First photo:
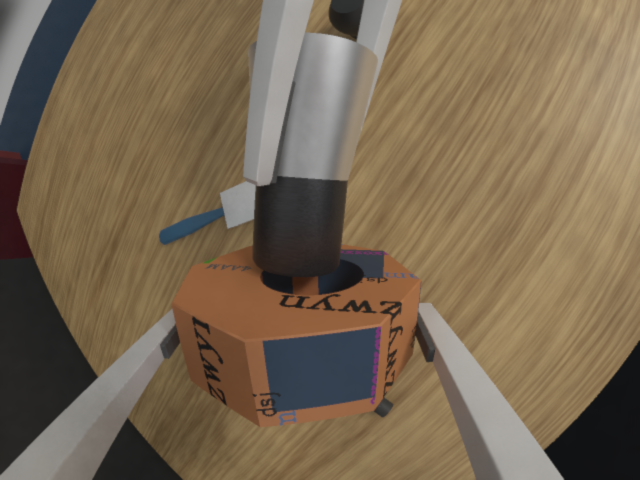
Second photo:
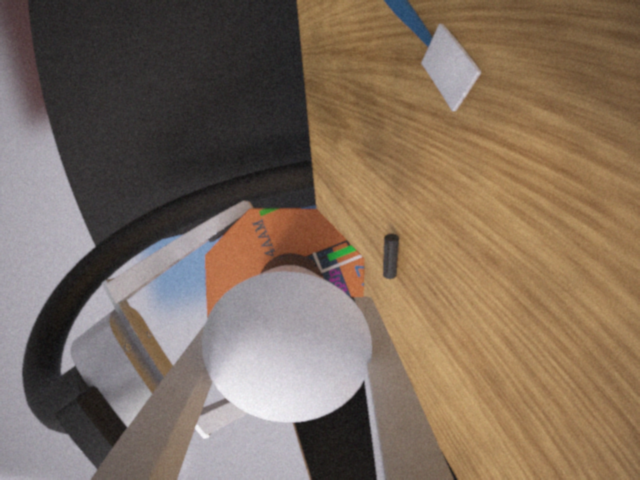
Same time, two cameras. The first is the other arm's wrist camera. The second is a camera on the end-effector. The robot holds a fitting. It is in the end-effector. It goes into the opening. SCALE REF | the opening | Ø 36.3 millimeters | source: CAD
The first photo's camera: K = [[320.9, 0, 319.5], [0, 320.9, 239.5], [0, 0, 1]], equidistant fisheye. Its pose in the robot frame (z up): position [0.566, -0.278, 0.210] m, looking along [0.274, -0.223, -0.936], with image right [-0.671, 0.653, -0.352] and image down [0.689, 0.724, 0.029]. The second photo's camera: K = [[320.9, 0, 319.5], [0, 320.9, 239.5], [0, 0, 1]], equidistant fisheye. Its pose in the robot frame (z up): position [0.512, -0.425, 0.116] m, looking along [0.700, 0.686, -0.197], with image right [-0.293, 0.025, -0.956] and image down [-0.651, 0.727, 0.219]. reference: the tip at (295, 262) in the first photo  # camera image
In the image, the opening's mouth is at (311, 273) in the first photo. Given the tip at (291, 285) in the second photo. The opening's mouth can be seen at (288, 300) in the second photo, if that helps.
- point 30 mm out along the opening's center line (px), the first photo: (309, 186)
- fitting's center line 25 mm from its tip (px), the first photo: (300, 194)
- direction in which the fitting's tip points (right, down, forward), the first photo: [-0.09, 0.97, 0.23]
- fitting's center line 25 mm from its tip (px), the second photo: (290, 300)
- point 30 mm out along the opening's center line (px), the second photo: (279, 317)
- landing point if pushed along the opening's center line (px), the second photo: (291, 284)
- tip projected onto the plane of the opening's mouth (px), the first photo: (296, 267)
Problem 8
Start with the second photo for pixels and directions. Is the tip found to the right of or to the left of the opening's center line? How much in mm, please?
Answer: 1.6 mm right
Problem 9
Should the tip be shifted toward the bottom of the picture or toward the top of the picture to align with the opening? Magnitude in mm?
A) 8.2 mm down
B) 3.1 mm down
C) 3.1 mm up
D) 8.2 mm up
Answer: A
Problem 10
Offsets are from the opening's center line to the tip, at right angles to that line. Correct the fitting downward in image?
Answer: Yes
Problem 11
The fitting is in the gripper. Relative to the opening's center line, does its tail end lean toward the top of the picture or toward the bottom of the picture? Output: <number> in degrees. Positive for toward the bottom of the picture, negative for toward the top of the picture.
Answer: 4
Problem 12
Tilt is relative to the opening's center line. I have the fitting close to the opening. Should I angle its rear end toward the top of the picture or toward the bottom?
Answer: Top
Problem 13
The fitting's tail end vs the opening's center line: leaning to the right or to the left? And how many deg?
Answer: 5 deg right
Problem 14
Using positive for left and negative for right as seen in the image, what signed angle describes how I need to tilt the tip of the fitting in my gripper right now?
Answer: -5°
